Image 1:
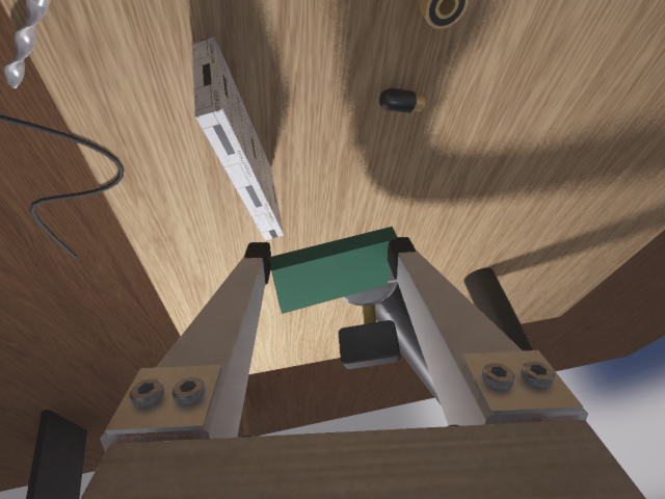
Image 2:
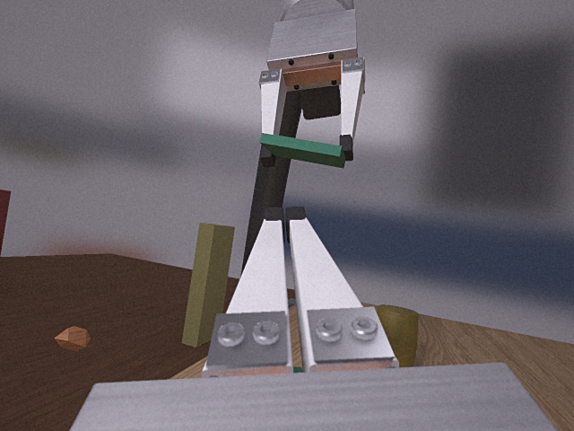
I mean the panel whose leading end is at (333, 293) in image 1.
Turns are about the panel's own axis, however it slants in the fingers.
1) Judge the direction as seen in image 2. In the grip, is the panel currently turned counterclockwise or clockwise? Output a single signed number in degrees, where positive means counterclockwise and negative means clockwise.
-15
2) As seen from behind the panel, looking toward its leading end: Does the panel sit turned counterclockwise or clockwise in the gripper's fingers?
counterclockwise
